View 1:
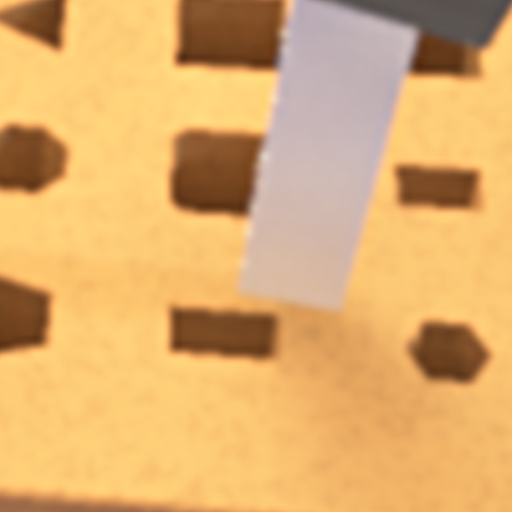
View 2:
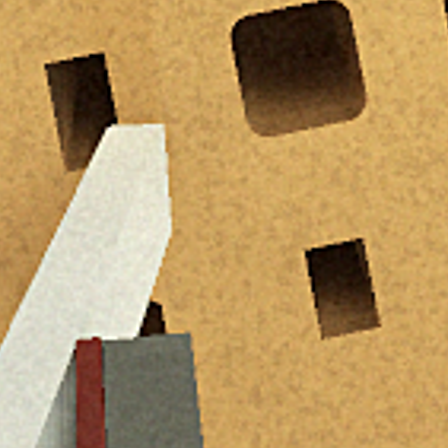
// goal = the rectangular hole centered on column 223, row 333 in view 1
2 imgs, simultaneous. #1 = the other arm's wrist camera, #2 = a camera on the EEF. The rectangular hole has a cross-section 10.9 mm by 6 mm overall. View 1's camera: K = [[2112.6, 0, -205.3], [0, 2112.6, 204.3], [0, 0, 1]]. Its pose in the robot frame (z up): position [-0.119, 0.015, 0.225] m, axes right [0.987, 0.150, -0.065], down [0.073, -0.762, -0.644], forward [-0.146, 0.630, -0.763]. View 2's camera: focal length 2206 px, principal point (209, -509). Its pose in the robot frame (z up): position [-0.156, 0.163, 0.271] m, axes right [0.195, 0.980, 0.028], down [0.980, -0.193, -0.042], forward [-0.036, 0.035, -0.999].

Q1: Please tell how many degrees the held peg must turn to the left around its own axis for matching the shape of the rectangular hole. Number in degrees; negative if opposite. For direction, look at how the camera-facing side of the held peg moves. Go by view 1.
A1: -7
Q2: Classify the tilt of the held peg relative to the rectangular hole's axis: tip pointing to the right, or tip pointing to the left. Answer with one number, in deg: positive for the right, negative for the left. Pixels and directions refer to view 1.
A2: -1
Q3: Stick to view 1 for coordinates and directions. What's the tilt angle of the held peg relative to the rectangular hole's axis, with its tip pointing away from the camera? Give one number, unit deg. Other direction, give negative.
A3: 7
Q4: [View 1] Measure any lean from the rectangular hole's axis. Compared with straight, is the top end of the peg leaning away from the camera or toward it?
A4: Toward
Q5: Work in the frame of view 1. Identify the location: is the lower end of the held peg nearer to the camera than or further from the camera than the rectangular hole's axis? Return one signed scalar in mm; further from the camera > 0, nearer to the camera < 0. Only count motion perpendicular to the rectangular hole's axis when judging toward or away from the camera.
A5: 5.0
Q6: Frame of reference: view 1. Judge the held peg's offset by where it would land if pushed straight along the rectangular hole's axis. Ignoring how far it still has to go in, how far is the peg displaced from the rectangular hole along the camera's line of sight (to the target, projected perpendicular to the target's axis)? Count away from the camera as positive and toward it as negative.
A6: +5.0 mm
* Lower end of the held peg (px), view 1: (292, 278)
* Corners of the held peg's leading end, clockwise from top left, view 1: (244, 246), (347, 265), (340, 311), (236, 292)
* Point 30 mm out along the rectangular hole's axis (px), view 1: (253, 134)
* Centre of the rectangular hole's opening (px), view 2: (84, 112)
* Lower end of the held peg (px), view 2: (139, 178)
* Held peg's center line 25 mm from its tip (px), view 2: (104, 265)
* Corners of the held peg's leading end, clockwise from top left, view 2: (108, 126), (163, 123), (171, 230), (115, 233)
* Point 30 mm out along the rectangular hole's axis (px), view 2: (74, 196)
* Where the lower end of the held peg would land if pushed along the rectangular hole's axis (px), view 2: (139, 166)
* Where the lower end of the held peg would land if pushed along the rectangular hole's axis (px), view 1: (287, 304)
